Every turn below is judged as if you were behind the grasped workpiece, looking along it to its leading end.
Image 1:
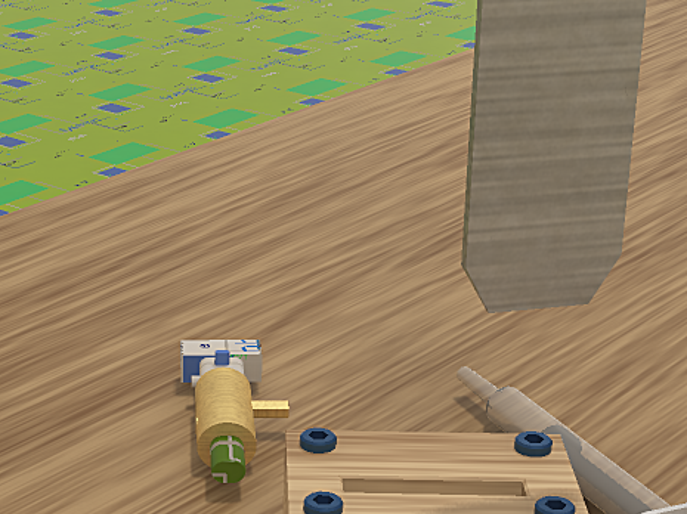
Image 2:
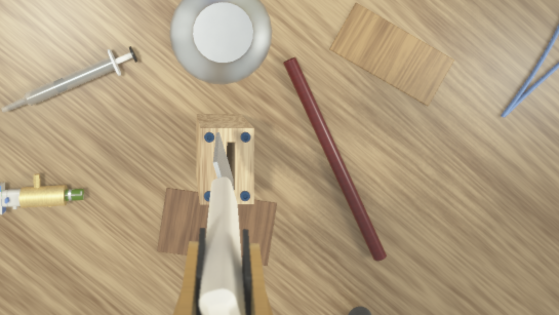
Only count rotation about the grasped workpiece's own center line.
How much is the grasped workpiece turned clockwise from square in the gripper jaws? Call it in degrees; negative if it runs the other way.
-17
